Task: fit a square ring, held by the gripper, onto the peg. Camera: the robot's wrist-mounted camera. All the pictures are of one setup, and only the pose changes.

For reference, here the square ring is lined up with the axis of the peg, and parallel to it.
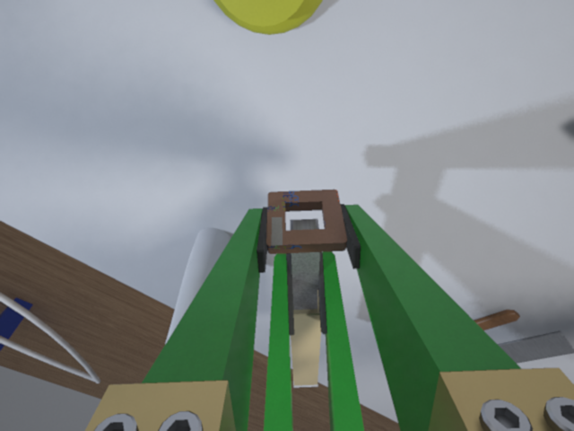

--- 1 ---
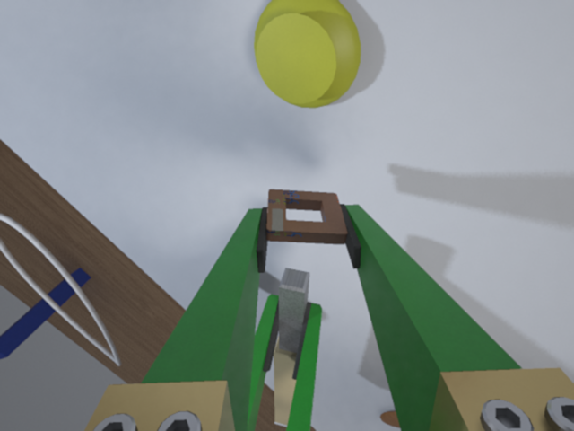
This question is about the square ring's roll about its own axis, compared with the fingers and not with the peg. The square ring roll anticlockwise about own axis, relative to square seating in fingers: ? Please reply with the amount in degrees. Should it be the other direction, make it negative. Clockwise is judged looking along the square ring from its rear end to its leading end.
+1
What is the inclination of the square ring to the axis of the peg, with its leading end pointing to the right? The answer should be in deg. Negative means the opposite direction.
-4
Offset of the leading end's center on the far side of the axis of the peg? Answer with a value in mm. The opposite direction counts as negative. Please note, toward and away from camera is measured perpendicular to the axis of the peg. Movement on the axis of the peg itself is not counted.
+3.2
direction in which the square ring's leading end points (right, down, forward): [-0.09, 0.84, 0.54]

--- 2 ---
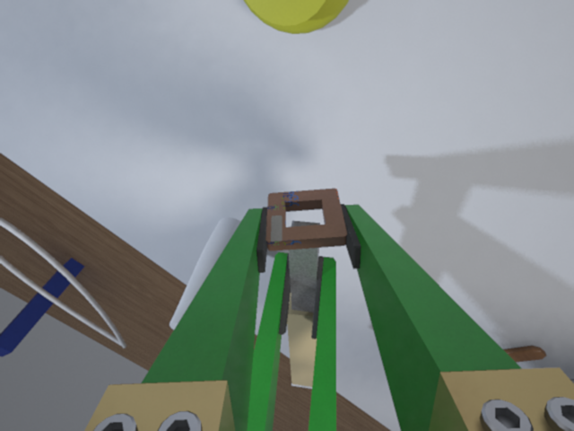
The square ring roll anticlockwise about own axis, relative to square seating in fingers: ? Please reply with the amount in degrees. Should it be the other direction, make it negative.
0
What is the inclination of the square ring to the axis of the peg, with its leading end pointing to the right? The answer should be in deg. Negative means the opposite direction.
+3
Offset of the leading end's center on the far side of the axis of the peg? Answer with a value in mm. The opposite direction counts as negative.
+1.4
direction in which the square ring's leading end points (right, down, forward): [0.08, 0.77, 0.63]

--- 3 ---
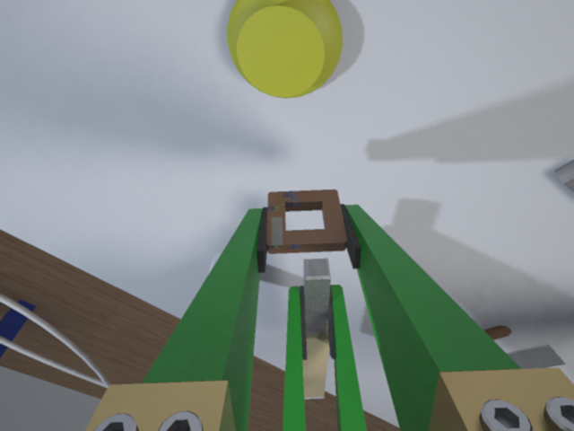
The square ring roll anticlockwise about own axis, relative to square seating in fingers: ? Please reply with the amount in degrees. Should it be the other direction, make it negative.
0
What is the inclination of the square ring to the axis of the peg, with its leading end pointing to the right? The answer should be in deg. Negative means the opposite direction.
0
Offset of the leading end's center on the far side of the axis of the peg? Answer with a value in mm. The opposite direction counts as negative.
-1.2
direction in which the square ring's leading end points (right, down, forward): [0.03, 0.72, 0.70]

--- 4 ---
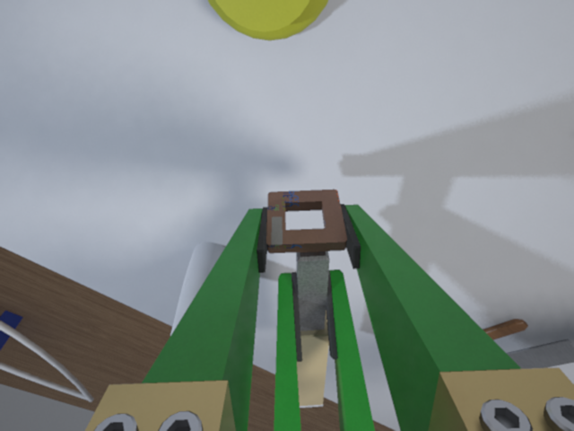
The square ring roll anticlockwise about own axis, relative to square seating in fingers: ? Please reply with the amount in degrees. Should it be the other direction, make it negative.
0
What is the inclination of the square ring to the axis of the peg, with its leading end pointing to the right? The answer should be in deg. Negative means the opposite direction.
0
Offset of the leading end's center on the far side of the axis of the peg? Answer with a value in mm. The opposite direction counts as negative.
+11.2
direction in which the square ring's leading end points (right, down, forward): [0.03, 0.72, 0.69]

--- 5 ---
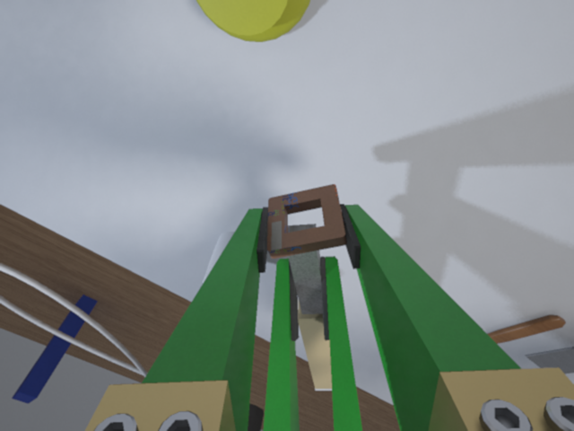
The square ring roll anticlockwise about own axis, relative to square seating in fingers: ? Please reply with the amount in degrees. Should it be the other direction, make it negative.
0
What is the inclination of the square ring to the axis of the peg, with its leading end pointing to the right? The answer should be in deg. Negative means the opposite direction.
+7
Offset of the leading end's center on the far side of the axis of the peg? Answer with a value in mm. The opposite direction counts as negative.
+1.9
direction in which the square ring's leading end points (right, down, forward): [0.26, 0.69, 0.67]

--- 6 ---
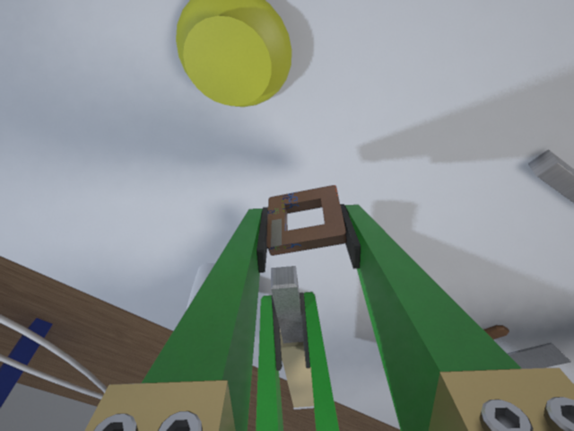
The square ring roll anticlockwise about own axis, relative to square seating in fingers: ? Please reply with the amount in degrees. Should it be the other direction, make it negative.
0
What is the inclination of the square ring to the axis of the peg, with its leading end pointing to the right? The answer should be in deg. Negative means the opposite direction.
+7
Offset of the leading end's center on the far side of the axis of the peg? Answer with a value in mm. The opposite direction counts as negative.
+1.7
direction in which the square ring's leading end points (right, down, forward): [0.22, 0.73, 0.64]

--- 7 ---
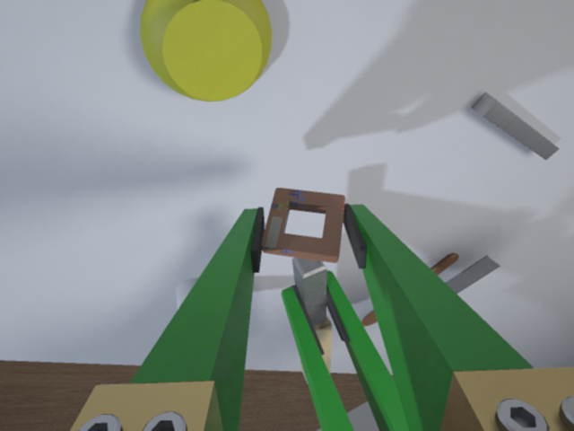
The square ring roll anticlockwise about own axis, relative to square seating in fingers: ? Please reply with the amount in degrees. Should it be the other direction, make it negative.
-12
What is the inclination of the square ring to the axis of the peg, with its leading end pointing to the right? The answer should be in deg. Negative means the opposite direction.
-2
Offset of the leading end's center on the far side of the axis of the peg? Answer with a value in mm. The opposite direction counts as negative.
+1.0
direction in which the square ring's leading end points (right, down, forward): [0.03, 0.61, 0.79]
